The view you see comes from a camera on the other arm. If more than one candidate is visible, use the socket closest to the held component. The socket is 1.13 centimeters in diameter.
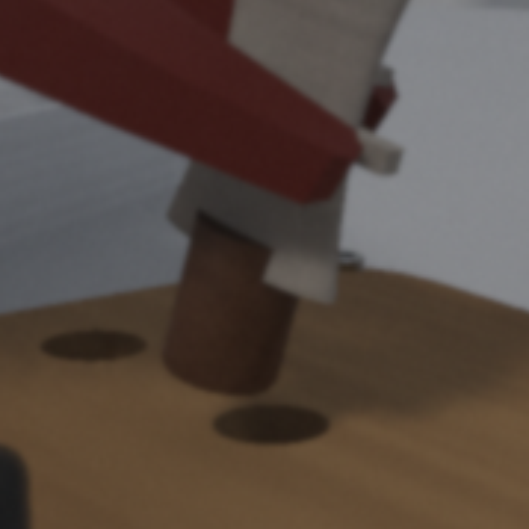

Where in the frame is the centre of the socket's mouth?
(271, 424)
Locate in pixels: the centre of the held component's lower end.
(218, 369)
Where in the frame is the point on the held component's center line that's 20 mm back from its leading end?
(271, 169)
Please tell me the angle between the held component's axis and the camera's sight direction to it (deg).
65.7
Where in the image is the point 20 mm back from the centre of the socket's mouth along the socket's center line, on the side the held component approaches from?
(278, 222)
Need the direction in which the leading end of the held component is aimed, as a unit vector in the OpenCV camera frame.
[-0.29, 0.92, 0.26]
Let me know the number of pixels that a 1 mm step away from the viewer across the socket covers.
3.6
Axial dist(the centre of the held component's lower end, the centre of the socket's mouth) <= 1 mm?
No
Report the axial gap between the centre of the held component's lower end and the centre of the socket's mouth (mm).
7.2
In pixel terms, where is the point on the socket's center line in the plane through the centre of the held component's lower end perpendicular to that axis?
(273, 353)
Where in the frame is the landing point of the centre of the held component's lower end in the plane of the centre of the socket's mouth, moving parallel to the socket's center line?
(217, 443)
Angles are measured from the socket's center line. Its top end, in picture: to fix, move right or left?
left
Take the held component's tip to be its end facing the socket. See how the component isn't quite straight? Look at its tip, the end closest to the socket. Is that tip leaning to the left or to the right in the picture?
Left
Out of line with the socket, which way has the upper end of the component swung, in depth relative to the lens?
Toward the lens
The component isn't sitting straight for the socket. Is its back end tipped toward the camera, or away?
Toward
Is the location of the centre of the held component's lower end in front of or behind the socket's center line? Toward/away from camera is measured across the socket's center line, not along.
In front
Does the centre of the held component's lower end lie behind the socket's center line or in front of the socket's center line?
In front
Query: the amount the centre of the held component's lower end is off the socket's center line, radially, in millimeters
7.2
